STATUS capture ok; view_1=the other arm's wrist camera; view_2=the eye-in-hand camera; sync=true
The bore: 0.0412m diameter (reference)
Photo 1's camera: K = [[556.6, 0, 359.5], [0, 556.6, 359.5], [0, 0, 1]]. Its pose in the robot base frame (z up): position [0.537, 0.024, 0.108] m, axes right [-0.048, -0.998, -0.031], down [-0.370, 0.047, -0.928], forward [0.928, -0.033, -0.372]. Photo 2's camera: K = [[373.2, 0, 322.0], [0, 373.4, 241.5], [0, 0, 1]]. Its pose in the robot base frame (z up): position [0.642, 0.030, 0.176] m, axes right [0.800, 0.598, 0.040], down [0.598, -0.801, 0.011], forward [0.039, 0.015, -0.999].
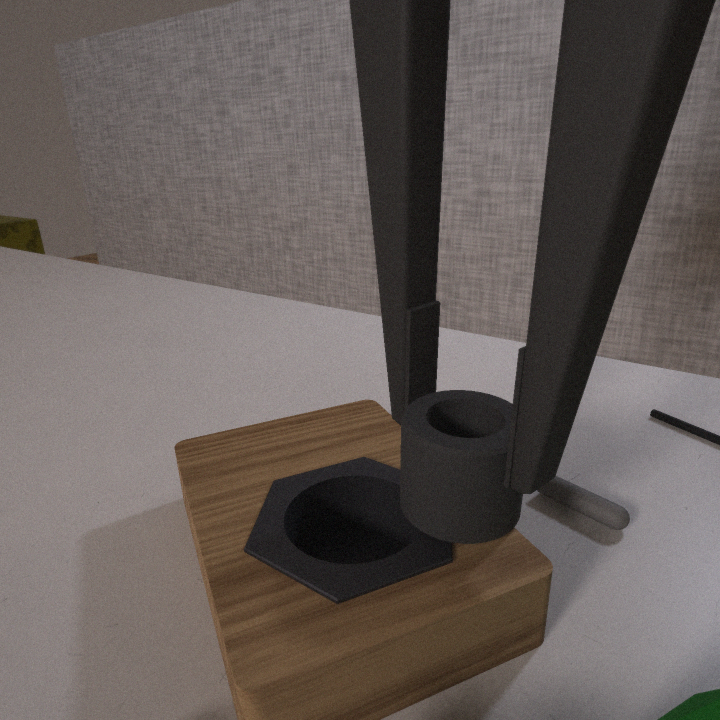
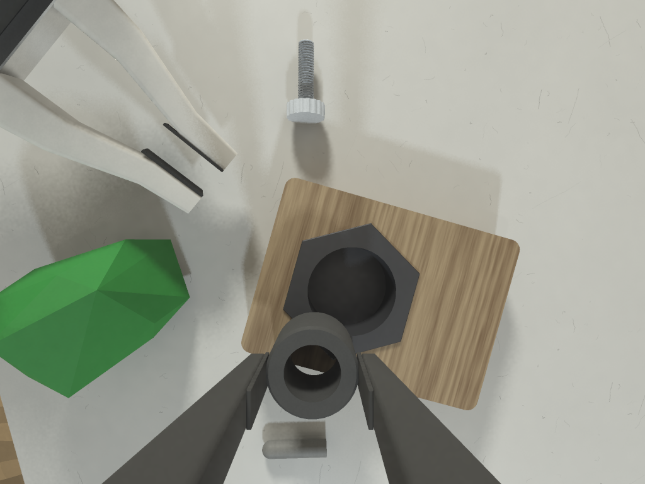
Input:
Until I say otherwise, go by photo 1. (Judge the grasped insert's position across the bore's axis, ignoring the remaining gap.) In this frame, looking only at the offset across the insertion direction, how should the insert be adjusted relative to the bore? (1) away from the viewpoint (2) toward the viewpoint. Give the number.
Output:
2
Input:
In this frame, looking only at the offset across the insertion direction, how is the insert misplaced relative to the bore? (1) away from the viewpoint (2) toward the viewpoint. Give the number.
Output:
1
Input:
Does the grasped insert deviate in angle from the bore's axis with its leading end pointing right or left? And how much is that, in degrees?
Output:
left, 1.1°
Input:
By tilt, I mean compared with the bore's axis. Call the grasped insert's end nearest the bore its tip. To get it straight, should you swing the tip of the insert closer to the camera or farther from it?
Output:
closer
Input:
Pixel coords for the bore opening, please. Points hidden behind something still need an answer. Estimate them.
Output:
(353, 514)
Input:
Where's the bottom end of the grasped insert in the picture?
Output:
(459, 501)
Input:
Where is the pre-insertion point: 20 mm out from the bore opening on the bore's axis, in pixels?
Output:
(350, 456)
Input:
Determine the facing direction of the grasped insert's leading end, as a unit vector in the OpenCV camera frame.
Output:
[0.01, 0.91, 0.41]
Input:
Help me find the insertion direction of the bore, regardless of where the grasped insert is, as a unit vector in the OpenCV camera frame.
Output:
[0.03, 0.93, 0.37]
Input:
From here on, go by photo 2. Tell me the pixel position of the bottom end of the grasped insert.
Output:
(314, 351)
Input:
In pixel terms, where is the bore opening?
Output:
(352, 291)
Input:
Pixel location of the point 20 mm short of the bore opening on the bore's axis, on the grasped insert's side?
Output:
(357, 298)
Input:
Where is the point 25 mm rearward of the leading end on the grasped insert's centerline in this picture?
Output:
(312, 369)
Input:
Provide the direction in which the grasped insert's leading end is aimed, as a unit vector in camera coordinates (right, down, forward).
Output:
[0.00, 0.00, 1.00]
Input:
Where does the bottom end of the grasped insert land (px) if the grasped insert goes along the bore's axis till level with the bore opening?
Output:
(314, 350)
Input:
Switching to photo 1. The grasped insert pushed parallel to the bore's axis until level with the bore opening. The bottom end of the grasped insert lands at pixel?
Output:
(459, 504)
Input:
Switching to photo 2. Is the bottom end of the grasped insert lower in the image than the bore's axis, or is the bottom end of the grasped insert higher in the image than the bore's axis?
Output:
lower
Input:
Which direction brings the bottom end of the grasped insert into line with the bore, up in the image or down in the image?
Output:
up
